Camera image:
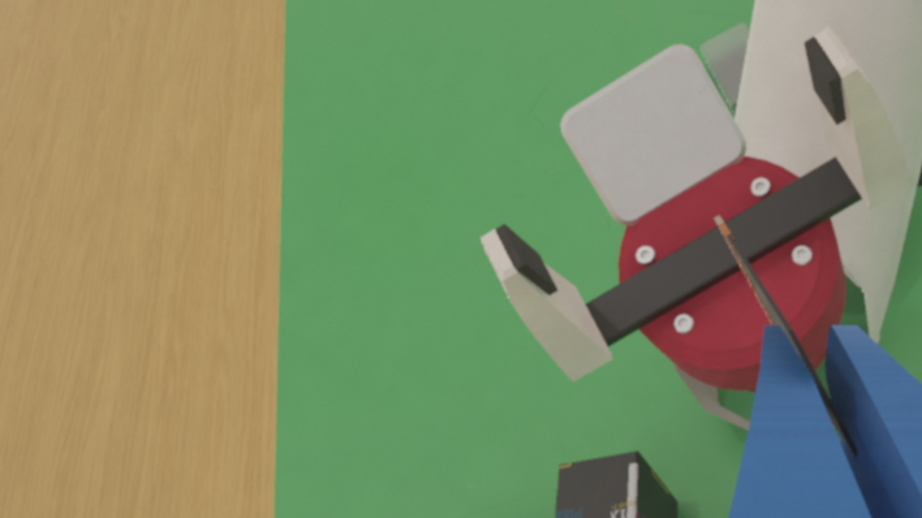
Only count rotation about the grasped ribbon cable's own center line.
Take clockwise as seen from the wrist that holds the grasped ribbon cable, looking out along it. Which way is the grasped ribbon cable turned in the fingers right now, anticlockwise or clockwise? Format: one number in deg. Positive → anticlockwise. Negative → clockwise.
29.3

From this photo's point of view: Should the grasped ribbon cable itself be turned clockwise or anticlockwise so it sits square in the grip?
clockwise

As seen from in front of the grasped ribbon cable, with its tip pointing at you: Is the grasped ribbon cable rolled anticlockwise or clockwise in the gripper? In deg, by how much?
clockwise, 29.3°
